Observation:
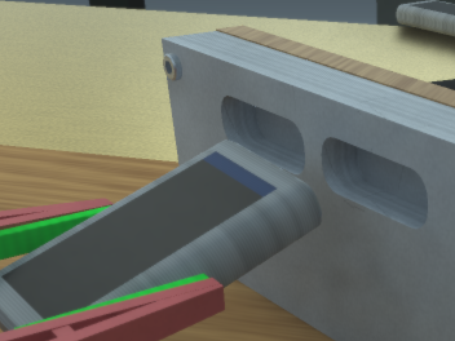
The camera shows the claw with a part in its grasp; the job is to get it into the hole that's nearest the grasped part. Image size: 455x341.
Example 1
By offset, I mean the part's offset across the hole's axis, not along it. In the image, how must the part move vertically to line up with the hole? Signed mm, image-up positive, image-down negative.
-5 mm
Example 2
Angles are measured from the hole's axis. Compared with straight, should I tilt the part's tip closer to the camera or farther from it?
Farther from the camera.
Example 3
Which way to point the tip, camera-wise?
Away from the camera.
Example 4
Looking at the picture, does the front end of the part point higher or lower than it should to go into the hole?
higher
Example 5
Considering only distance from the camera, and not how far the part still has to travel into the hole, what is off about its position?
It is too far from the camera
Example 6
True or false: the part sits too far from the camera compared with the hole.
True
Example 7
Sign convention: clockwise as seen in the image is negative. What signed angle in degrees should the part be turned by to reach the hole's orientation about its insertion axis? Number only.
4
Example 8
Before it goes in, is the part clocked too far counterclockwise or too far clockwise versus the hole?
clockwise
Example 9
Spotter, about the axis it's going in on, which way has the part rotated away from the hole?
Clockwise
